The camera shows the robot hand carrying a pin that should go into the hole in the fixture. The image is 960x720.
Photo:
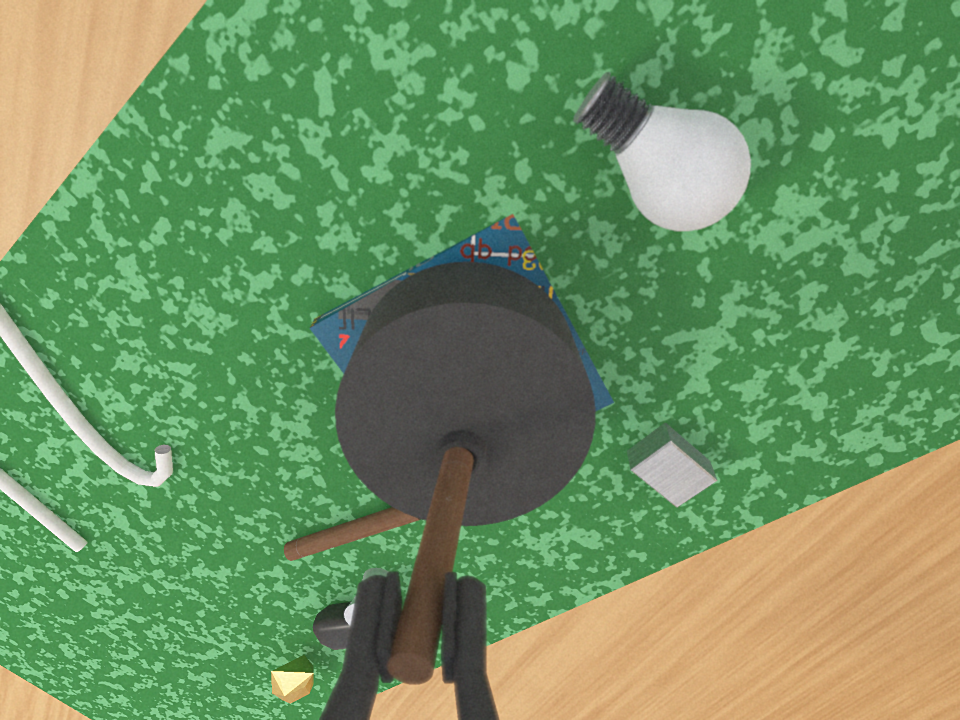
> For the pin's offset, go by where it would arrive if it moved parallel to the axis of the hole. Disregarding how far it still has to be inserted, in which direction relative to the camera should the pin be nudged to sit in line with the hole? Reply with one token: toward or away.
away
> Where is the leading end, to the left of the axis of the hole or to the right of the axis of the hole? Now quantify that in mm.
Left, 0.7 mm
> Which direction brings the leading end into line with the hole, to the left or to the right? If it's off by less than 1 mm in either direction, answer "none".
none
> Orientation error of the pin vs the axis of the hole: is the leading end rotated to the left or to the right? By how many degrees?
Right, 6°
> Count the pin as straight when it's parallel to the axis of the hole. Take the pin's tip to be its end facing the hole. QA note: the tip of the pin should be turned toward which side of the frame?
Left
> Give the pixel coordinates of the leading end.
(458, 459)
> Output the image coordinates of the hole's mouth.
(460, 463)
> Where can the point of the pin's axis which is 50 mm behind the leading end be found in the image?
(423, 611)
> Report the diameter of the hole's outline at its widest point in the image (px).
32 px
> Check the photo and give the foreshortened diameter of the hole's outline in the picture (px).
26 px
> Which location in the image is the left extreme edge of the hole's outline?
(444, 462)
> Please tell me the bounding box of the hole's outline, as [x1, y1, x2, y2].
[445, 449, 476, 476]
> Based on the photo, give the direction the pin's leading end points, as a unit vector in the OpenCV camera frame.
[0.10, -0.42, 0.90]
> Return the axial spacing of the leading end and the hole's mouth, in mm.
2.4 mm
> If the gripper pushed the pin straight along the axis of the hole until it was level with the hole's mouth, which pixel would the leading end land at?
(458, 454)
